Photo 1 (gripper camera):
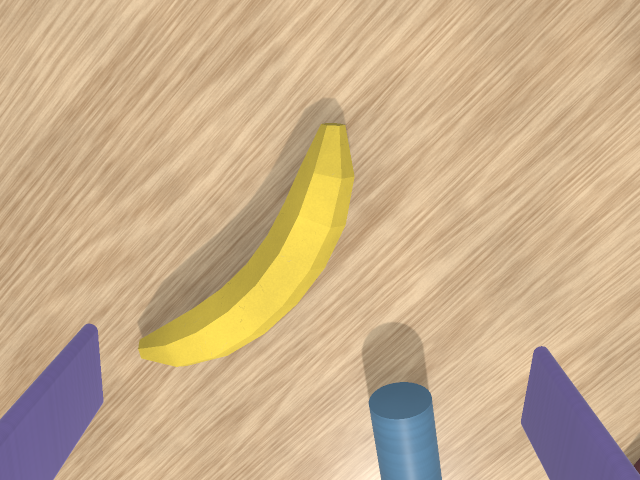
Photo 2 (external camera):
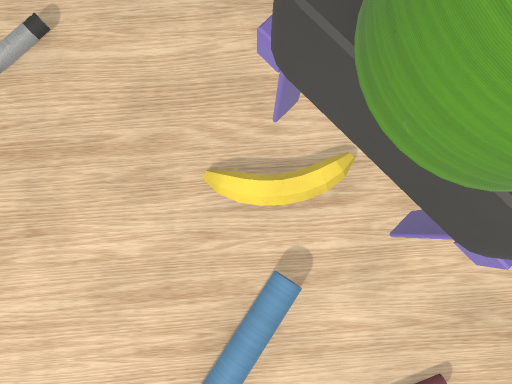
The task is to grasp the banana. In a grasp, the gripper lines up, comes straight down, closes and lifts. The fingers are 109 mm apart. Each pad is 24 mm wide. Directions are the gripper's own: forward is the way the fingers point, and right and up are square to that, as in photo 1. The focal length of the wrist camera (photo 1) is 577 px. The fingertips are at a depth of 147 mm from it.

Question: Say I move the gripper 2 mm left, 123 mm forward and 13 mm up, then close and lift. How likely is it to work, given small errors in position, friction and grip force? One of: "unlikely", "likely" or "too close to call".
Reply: too close to call
